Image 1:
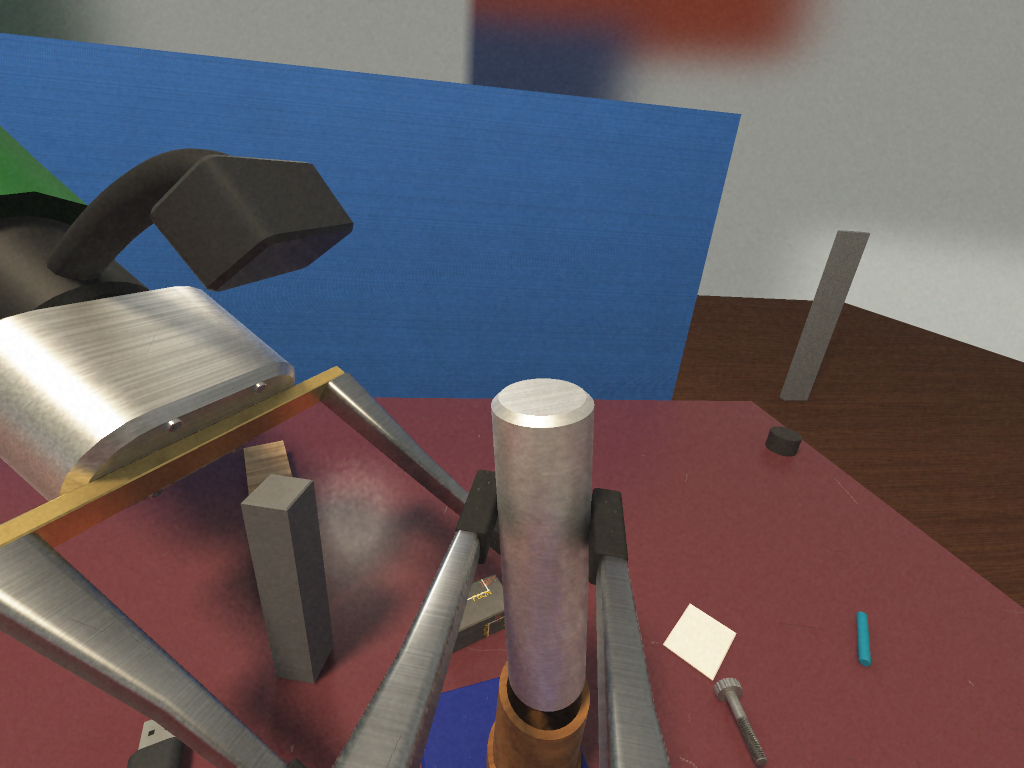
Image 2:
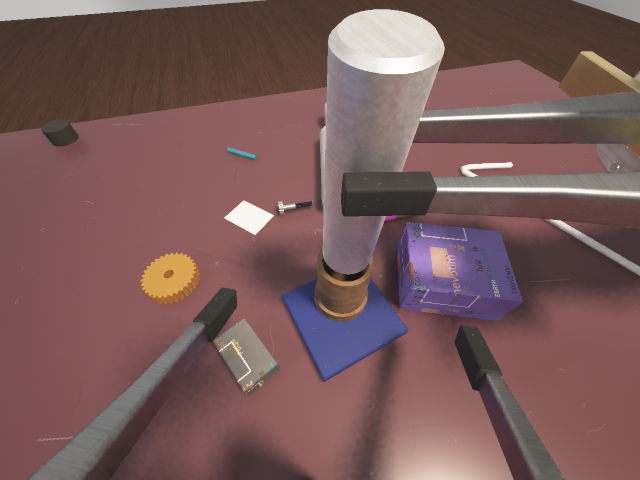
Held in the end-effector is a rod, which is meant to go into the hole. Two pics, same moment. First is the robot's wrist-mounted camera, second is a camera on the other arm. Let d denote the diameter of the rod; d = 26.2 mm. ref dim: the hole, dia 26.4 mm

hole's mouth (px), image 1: (544, 688)
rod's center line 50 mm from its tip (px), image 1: (544, 562)

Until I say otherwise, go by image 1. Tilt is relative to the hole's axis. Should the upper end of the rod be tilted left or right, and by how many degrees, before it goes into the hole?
Right, 7 degrees
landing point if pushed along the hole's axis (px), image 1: (544, 688)
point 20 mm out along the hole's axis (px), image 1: (550, 649)
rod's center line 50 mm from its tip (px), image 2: (357, 194)
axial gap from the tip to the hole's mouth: 7.5 mm
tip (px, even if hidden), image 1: (546, 674)
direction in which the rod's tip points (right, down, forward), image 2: [0.00, 0.51, 0.86]
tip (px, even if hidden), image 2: (346, 253)
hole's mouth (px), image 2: (345, 261)
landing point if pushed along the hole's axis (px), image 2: (345, 261)
